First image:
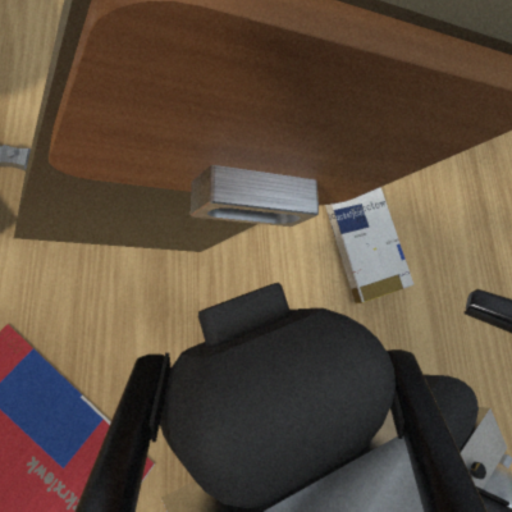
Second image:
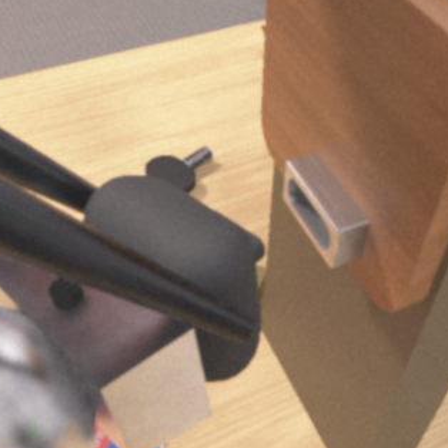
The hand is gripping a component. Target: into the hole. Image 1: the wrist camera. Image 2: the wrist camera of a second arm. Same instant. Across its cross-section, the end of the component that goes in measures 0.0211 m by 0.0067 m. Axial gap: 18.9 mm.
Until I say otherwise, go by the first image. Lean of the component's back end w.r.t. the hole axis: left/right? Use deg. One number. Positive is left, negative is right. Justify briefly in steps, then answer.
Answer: Leading end at (239, 296)
30 mm back along its center line: (281, 431)
If it were straight, that would be at (238, 444)
The difference has a component of 43.2 px right
At about 4.62 px/mm, that's 43.2 / 4.62 = 9.4 mm
Its back end leans asin(9.4 / 30) = 18° that way, so its leading end points left
Answer: -18

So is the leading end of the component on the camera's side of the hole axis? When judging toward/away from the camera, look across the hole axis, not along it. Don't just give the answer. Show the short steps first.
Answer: The first image: leading end at (239, 296), hole at (254, 216)
The second image: leading end at (238, 232), hole at (308, 214)
Let g be the gap along the axis, d the offset away from the first image's camera, and s the offset to the right in the first image
s ≈ -3.7 mm
In the first image it looks 18.6 mm out along the axis: 0.97 g + 0.24 d = 18.6
In the second image it looks -0.9 mm across the axis (down is positive): 0.9 d + 0.44 s = -0.9
Solving: g = 19.0 mm, d = 0.8 mm
Answer: no

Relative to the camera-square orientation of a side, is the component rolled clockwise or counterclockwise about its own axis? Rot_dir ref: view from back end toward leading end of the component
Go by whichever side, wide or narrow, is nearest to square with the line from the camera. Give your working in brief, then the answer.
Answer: Across its leading end, its midline runs from (199, 311) to (277, 282)
Square to the camera, that would run from (198, 311) to (279, 282)
So it's rolled about 16° clockwise
Answer: clockwise

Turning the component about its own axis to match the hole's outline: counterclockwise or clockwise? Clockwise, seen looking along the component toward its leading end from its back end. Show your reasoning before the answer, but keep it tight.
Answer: Across its leading end, its midline runs from (199, 311) to (277, 282)
Matched to the hole, that would run from (201, 311) to (274, 283)
So it's rolled about 8° counterclockwise
Answer: clockwise

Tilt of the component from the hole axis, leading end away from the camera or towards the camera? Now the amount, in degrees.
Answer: towards, 9°

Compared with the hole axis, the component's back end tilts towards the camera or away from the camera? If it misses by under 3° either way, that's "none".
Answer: away

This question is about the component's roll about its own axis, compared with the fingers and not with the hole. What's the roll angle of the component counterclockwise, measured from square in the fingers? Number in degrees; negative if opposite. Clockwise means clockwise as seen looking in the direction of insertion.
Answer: -21
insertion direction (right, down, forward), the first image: [-0.01, -0.92, 0.40]
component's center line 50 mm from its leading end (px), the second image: (77, 347)
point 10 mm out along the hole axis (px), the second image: (274, 224)
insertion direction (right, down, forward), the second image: [0.90, -0.29, 0.31]
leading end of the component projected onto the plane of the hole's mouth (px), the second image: (302, 212)
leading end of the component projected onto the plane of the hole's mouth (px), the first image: (239, 217)
